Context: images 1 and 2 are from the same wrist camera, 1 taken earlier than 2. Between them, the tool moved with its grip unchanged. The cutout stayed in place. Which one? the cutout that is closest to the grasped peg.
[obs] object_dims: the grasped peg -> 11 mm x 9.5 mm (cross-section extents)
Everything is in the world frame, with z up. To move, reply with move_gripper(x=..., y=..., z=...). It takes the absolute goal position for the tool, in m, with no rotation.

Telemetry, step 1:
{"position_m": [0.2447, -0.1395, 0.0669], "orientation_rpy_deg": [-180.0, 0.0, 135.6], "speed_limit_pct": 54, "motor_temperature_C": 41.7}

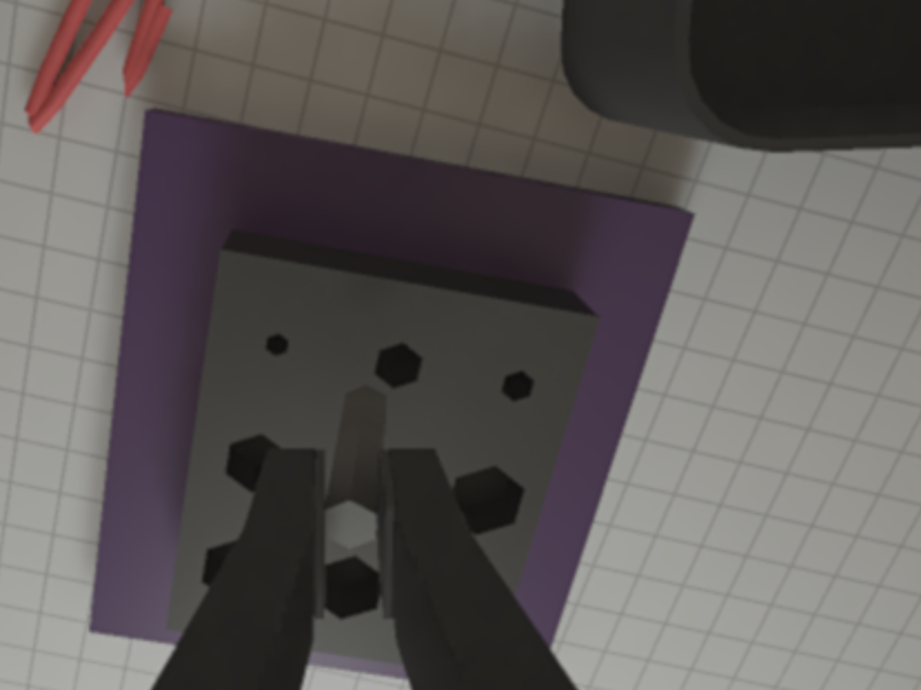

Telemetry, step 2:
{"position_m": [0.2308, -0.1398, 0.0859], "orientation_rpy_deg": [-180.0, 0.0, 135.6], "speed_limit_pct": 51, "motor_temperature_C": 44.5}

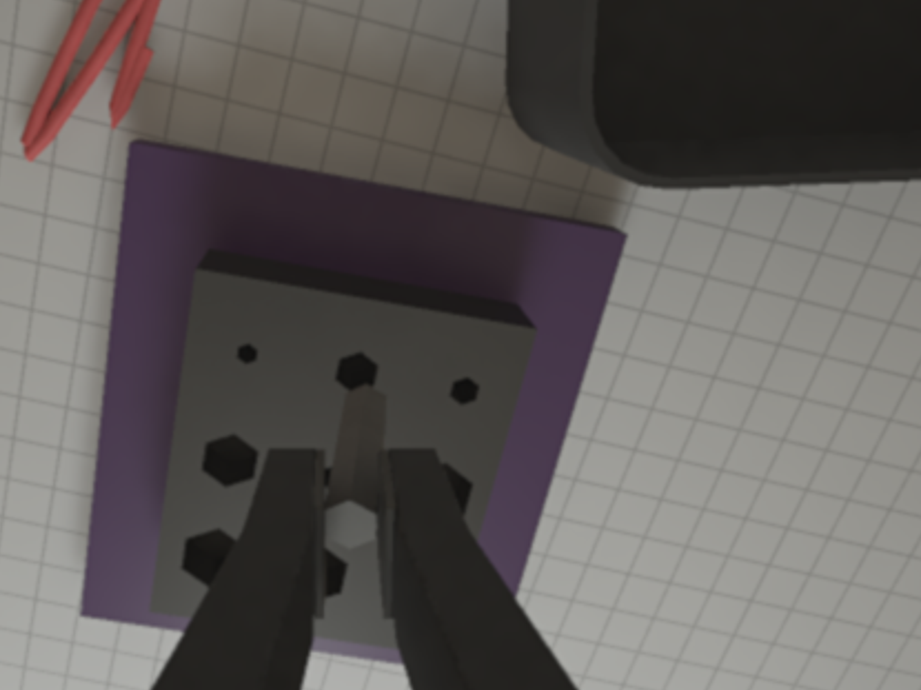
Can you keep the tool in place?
move_gripper(x=0.2308, y=-0.1398, z=0.0859)

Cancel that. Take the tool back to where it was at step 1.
move_gripper(x=0.2447, y=-0.1395, z=0.0669)
